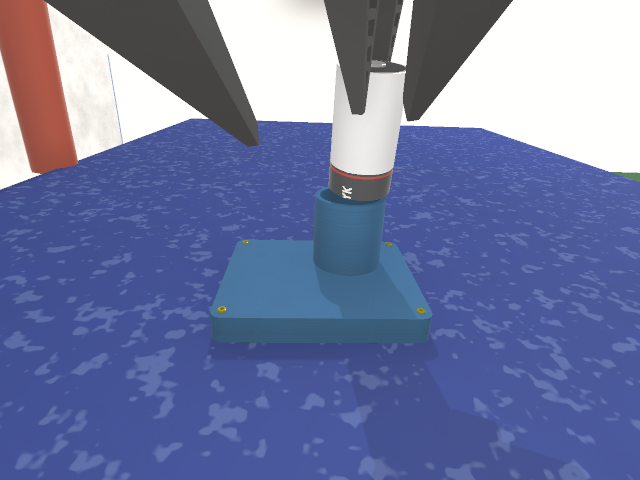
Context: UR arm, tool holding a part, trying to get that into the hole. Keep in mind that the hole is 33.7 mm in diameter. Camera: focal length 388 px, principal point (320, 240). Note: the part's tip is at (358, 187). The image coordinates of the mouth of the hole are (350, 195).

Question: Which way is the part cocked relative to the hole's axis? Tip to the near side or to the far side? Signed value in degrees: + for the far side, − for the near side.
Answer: 10

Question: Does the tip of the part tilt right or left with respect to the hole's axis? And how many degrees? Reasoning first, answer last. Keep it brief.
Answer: Tip at (358, 187)
50 mm back along its center line: (370, 90)
If it were straight, that would be at (366, 87)
The difference has a component of 3.7 px right
At about 2.09 px/mm, that's 3.7 / 2.09 = 1.8 mm
Its top leans asin(1.8 / 50) = 2° that way, so its tip points left
=> 2° left

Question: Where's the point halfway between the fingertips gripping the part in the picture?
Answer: (369, 103)

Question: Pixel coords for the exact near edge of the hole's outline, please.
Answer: (349, 204)

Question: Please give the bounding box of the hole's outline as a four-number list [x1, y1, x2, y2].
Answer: [320, 186, 381, 204]

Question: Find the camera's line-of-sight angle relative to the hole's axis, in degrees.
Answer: 73

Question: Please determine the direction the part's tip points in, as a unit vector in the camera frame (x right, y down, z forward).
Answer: [-0.05, 0.83, 0.56]

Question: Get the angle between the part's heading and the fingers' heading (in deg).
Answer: 6

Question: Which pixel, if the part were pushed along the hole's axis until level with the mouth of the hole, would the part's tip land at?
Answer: (358, 196)
